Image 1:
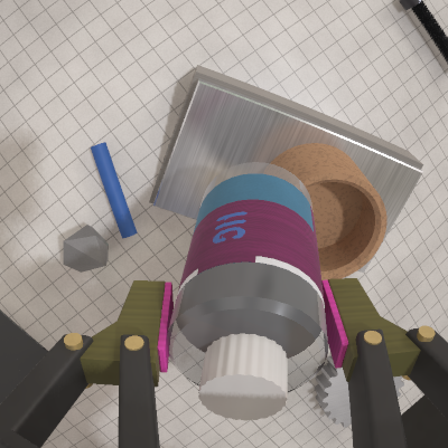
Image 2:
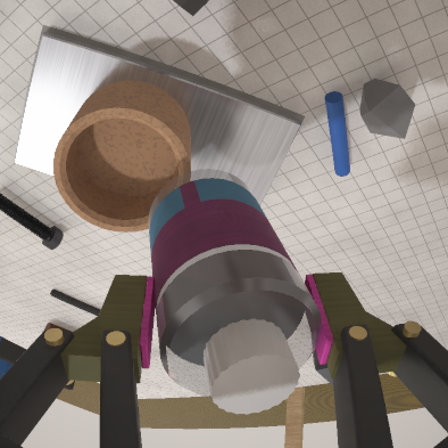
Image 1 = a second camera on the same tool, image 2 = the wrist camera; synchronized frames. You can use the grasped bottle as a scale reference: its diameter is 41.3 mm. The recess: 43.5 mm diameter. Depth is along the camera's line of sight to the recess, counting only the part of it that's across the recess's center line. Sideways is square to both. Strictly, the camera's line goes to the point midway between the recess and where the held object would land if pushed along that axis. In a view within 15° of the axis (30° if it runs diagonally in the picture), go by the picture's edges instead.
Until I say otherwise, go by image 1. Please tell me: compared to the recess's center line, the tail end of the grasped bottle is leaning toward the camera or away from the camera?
Away

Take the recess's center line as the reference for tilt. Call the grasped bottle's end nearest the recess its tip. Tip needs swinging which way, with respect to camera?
Away from the camera.

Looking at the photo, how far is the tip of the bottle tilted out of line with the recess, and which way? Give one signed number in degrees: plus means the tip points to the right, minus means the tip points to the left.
8°

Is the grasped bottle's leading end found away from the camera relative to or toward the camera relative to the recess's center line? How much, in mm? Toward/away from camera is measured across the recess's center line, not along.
25.1 mm toward

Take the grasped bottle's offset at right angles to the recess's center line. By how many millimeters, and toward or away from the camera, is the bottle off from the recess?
25.1 mm toward the camera.

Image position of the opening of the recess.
[327, 231]

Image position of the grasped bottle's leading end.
[256, 208]

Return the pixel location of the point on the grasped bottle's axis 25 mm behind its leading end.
[254, 250]

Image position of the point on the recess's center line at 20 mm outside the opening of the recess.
[339, 258]

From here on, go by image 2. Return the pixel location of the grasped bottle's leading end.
[203, 218]

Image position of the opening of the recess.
[120, 174]

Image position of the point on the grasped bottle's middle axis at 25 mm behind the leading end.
[214, 253]

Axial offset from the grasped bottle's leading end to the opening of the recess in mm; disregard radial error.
7.5 mm

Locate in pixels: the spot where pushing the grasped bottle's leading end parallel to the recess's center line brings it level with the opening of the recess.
[202, 207]

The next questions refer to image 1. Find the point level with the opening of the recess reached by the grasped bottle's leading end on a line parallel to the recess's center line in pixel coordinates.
[255, 200]

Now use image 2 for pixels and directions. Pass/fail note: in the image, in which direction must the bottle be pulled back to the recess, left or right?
Left
